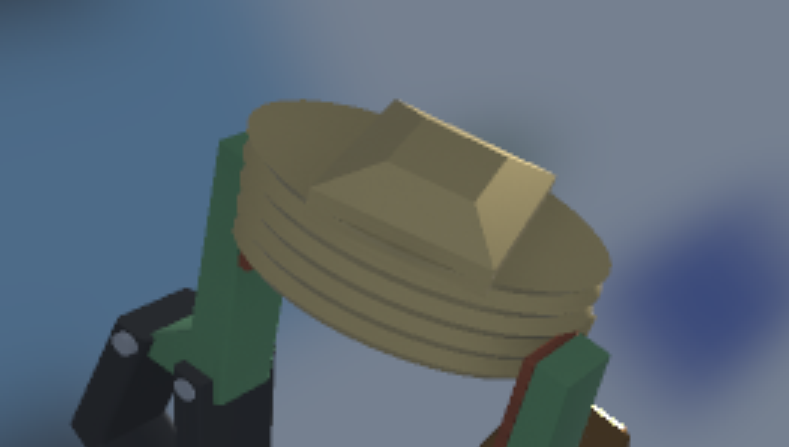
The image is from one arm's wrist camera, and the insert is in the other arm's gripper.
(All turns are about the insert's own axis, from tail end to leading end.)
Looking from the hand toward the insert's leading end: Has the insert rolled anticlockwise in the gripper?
no

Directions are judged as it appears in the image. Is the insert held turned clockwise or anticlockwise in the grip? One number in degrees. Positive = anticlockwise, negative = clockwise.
19

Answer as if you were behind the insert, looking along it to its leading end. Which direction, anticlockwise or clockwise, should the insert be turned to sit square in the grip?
anticlockwise
